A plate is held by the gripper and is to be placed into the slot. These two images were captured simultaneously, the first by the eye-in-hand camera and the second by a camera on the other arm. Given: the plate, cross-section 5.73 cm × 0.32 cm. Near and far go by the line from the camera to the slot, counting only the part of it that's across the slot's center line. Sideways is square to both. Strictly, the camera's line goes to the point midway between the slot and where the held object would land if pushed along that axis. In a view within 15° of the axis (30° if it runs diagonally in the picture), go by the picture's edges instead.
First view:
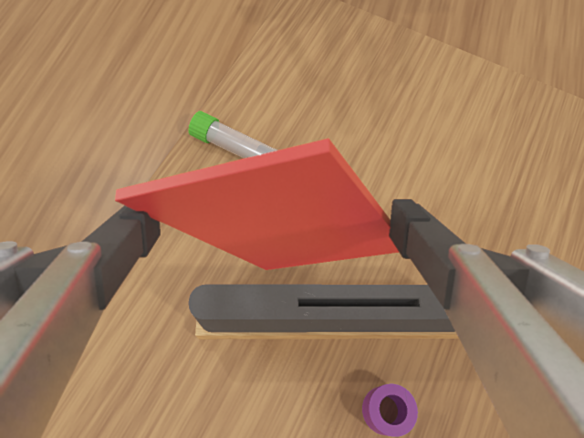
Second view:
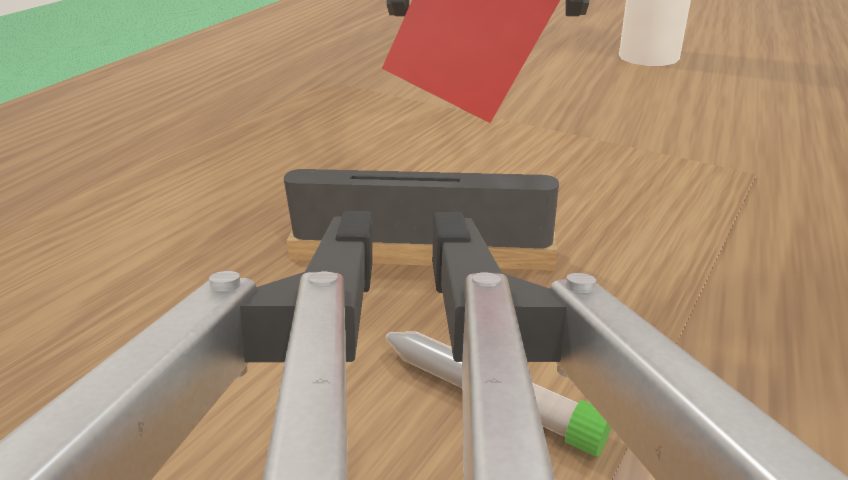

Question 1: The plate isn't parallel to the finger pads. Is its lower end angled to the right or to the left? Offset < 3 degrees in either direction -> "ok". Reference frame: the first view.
right
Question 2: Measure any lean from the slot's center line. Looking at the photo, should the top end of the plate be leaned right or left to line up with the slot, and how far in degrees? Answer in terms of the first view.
Right, 21°
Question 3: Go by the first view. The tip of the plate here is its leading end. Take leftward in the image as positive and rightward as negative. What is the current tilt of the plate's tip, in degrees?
-21°
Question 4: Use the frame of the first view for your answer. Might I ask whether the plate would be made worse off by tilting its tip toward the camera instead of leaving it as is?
No
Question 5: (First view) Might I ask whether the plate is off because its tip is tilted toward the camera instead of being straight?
No
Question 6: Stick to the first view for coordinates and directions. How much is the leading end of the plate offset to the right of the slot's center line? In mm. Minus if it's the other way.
-18.9
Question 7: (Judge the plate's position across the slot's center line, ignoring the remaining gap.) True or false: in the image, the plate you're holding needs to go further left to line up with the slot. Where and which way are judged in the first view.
False
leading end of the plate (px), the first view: (332, 257)
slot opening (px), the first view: (359, 302)
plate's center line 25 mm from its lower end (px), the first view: (307, 239)
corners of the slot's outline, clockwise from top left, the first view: (298, 298), (419, 298), (420, 306), (298, 306)
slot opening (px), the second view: (404, 178)
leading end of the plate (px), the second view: (436, 95)
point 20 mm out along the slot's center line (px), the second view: (403, 143)
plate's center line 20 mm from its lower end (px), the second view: (456, 57)
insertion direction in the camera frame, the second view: [0.03, 0.84, 0.55]
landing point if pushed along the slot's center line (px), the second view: (438, 184)
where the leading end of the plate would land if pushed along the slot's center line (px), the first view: (320, 289)
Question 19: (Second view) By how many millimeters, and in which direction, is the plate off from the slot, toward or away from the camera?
8.5 mm toward the camera
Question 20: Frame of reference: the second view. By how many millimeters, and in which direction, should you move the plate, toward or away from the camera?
8.5 mm away from the camera
